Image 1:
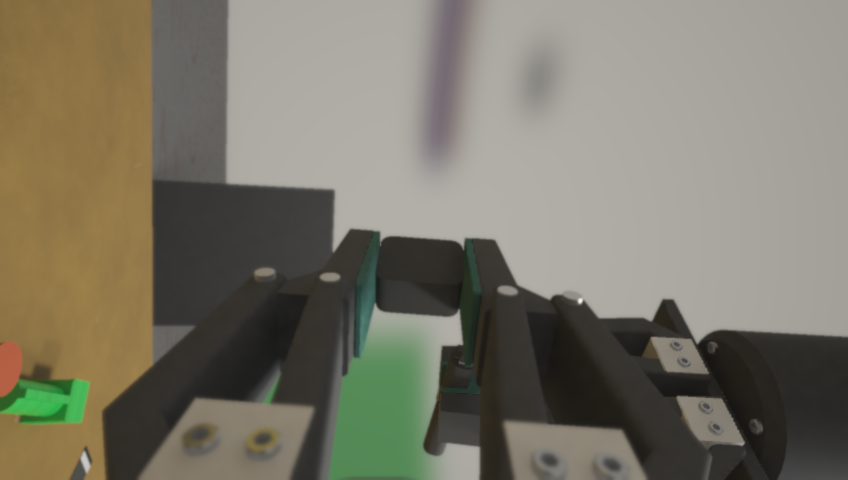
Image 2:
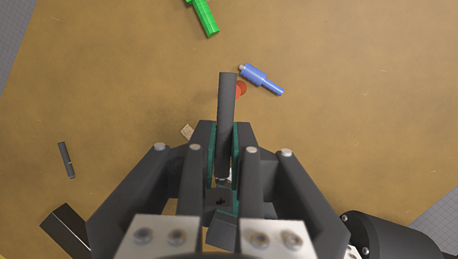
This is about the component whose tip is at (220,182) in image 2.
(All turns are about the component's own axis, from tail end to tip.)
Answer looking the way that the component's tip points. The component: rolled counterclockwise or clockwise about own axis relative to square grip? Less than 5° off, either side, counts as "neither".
counterclockwise
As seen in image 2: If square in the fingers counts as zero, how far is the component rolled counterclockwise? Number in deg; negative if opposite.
10
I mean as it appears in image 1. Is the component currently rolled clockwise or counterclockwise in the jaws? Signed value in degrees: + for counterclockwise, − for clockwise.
-10
